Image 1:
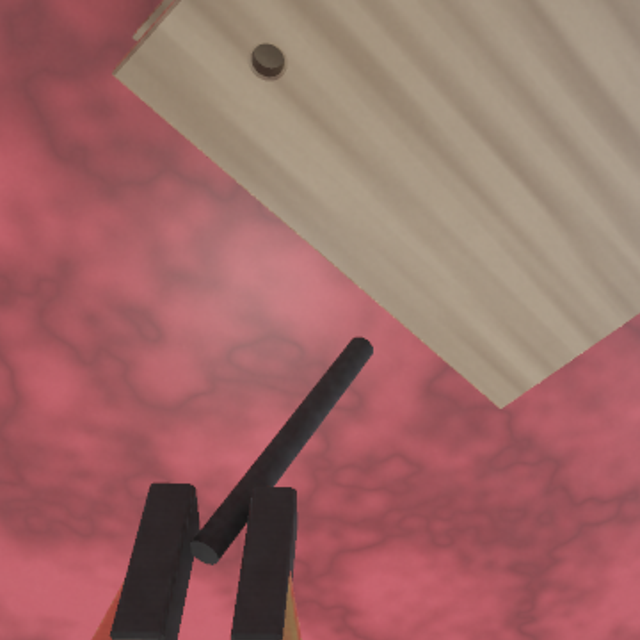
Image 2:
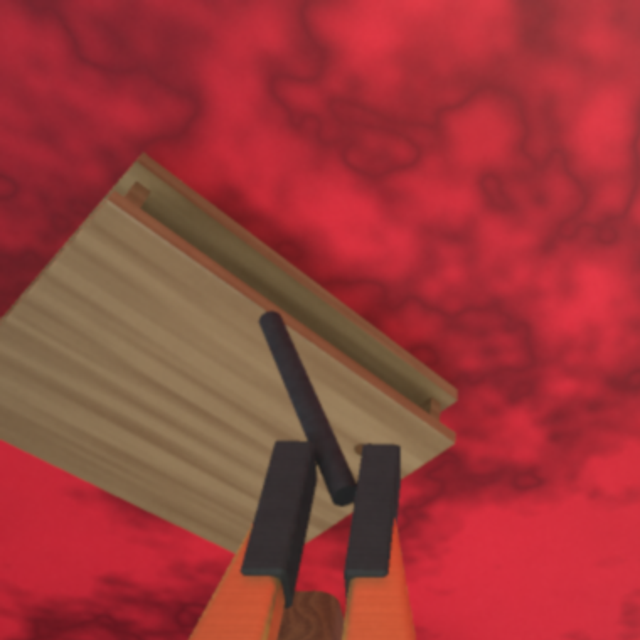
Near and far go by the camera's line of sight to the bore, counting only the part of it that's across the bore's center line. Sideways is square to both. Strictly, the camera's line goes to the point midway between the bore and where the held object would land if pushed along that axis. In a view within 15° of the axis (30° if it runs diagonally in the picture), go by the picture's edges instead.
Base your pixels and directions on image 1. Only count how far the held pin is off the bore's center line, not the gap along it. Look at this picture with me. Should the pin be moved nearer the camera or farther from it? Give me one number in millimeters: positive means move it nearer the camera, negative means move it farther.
+40 mm
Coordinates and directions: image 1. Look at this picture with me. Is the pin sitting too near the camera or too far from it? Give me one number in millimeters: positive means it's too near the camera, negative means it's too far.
-40 mm
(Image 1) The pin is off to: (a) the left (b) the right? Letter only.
b
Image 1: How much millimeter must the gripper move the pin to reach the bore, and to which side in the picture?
16 mm to the left
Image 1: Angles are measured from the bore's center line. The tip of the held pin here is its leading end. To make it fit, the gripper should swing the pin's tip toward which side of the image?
Left
